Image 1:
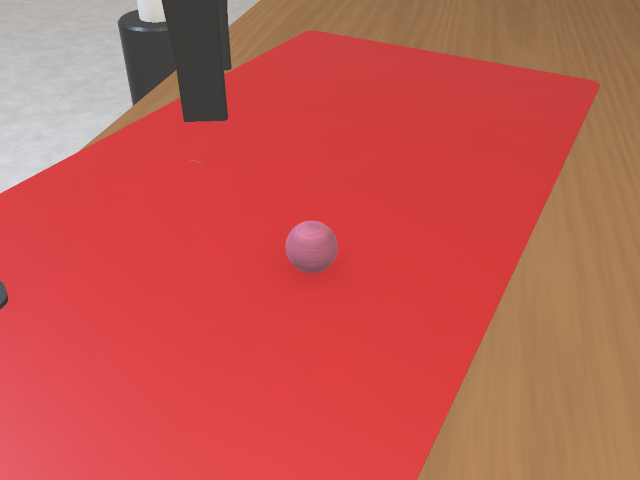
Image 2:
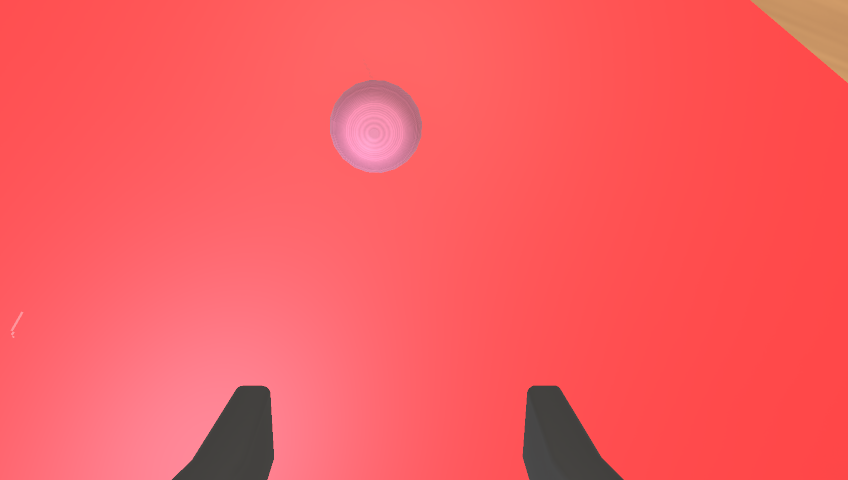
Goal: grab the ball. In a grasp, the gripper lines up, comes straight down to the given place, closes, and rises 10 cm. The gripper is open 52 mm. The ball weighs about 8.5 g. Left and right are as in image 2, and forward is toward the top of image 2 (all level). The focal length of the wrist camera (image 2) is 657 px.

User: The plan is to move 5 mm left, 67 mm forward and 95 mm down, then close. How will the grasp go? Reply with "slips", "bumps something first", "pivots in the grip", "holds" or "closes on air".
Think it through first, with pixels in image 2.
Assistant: Open fingertips: (297, 67) and (463, 70)
Their height above the table: 19 mm
Way in: clear.
The fingers overlap it by 8 mm from their tips.
They meet a corner or a slope.
That's too steep for friction to hold.
Answer: slips
